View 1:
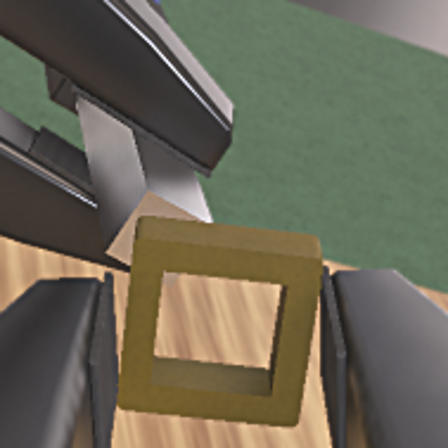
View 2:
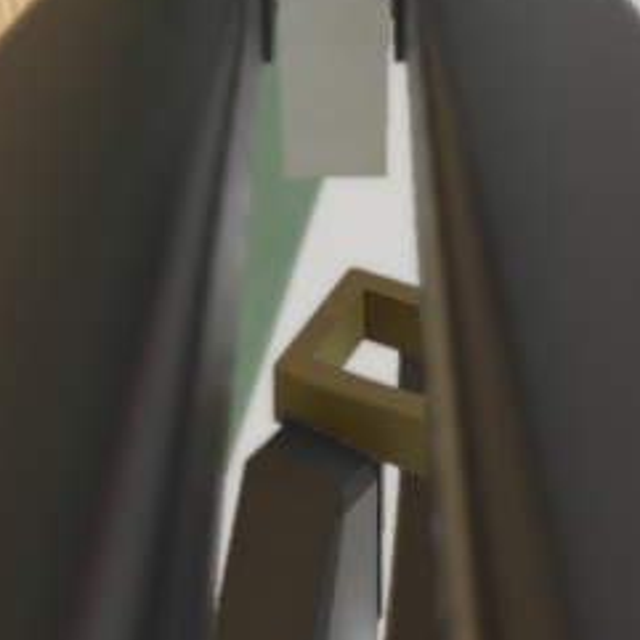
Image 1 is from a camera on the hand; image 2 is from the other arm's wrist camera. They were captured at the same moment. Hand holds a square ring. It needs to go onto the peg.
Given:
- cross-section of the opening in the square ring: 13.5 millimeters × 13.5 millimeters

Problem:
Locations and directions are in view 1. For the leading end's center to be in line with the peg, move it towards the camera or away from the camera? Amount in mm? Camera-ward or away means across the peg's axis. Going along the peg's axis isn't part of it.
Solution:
away, 4.4 mm

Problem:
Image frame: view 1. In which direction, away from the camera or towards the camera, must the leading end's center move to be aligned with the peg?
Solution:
away

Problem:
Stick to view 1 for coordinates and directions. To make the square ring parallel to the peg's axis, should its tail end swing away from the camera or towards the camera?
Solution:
away

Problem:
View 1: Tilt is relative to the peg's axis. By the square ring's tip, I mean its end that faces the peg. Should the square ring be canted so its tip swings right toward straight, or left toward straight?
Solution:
Left

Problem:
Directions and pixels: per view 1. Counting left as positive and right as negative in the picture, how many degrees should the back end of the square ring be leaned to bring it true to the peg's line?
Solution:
-7°

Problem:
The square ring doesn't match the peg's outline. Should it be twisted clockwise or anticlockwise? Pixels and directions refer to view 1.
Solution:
clockwise

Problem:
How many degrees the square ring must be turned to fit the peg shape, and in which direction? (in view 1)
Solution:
26° clockwise

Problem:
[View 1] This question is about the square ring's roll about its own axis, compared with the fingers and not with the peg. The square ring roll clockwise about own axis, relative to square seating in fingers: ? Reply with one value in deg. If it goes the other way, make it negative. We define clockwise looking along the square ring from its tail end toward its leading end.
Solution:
9
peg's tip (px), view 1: (160, 239)
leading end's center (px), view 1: (218, 308)
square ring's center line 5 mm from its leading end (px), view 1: (218, 325)
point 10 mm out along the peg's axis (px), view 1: (169, 273)
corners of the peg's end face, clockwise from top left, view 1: (148, 190), (214, 226), (171, 287), (105, 253)
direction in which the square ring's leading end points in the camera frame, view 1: [-0.03, -0.39, 0.92]
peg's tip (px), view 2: (335, 142)
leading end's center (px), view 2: (391, 339)
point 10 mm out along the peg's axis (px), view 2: (336, 210)
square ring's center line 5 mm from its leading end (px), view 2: (391, 374)
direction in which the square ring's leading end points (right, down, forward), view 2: [0.00, -0.91, -0.42]
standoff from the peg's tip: 30.4 mm
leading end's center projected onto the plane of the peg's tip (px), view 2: (396, 144)
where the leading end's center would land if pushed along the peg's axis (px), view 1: (183, 201)

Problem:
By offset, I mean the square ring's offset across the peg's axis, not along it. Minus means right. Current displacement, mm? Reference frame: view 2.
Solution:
-6.3 mm

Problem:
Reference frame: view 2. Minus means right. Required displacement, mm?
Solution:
6.3 mm
